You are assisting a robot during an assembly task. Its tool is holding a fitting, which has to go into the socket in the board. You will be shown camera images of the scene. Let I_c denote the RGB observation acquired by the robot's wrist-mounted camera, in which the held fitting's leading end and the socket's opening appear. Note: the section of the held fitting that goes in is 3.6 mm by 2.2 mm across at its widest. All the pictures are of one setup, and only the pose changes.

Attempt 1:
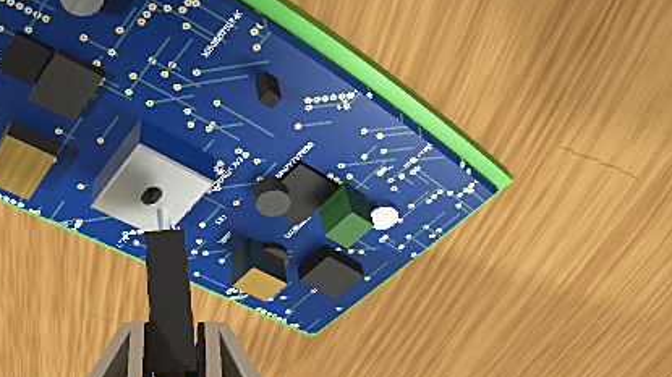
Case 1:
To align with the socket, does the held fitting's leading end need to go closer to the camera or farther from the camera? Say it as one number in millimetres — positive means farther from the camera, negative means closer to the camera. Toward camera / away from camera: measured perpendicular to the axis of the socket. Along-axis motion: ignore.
-1.2
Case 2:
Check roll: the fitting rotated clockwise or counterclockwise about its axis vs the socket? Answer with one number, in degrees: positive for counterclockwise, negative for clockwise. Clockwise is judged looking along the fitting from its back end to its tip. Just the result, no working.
36
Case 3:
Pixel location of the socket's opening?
(151, 196)
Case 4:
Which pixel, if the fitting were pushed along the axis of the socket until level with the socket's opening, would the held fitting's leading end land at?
(163, 202)

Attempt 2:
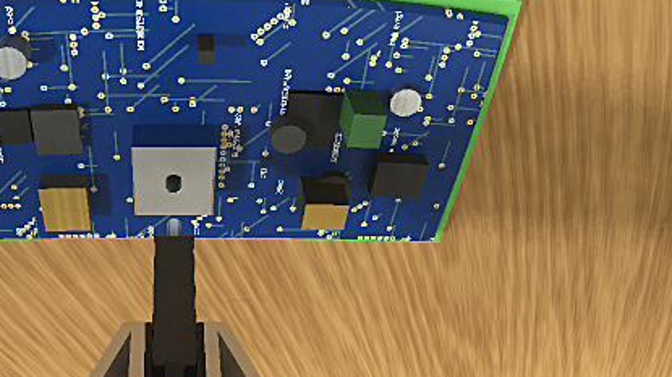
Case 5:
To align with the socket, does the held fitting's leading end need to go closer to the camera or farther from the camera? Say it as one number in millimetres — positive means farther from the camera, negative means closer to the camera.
0.0
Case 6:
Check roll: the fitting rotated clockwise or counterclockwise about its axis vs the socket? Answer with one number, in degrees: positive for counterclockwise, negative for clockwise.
0
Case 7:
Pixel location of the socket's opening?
(173, 184)
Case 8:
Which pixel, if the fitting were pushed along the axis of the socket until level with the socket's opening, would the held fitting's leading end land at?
(173, 184)

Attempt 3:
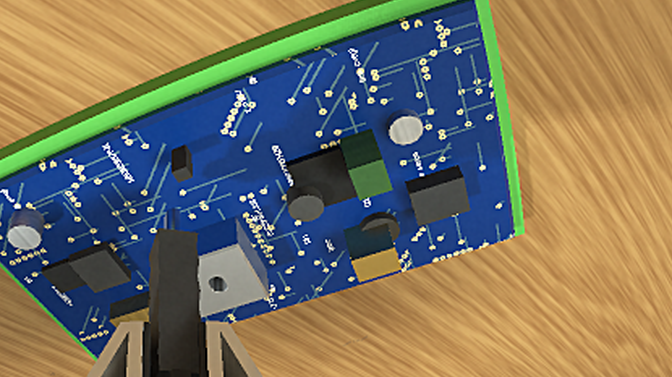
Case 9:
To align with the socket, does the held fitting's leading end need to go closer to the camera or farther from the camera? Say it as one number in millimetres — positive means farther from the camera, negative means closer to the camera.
17.2
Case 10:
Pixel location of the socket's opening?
(218, 284)
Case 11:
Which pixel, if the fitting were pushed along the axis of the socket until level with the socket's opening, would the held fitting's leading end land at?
(172, 213)

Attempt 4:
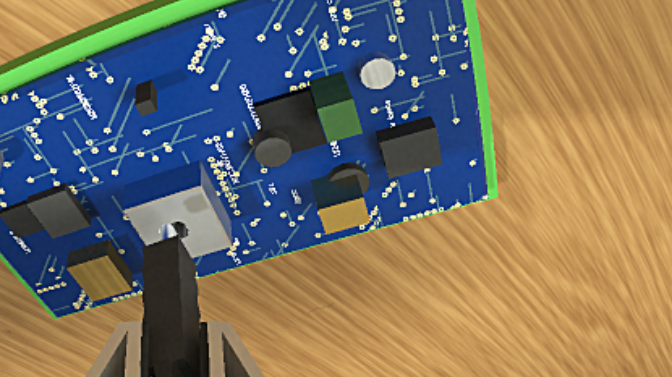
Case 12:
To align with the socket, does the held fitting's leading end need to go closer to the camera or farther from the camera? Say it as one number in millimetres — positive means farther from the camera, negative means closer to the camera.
4.0
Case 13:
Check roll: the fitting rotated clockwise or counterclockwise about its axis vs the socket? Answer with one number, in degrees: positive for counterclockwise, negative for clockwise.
1
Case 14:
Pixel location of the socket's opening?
(179, 230)
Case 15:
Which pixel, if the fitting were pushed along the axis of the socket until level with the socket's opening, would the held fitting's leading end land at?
(168, 213)

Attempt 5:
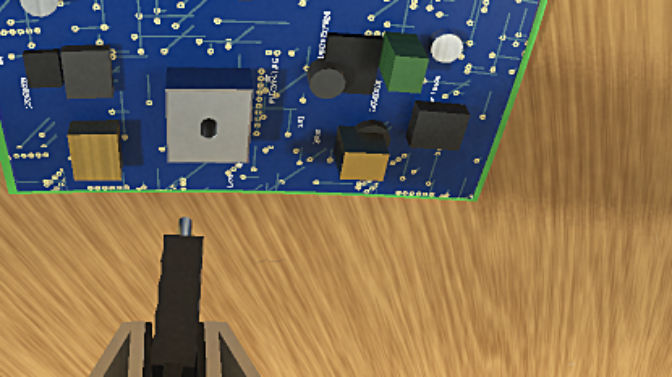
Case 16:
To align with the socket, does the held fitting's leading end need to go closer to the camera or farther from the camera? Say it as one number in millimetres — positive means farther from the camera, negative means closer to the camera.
-8.7
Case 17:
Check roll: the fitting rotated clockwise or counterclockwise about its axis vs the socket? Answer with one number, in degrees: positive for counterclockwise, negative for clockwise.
-1
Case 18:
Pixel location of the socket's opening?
(208, 128)
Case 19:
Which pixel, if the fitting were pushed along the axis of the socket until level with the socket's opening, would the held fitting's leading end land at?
(186, 169)

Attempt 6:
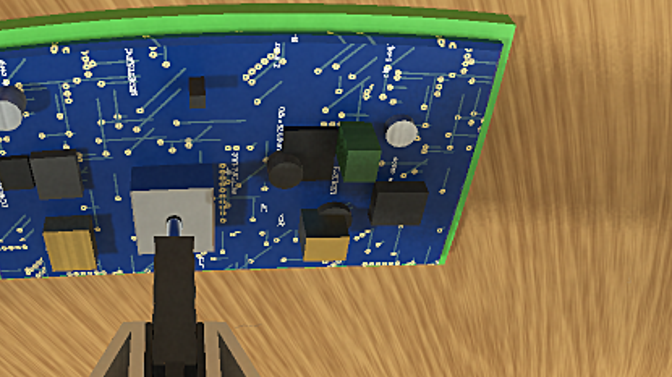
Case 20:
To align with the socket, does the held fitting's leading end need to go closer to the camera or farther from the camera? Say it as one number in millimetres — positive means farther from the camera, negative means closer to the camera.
6.0
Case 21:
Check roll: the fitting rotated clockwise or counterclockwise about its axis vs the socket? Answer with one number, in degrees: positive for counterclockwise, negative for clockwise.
-3
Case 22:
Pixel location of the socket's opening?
(174, 224)
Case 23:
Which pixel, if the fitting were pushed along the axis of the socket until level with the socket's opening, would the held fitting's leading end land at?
(173, 198)
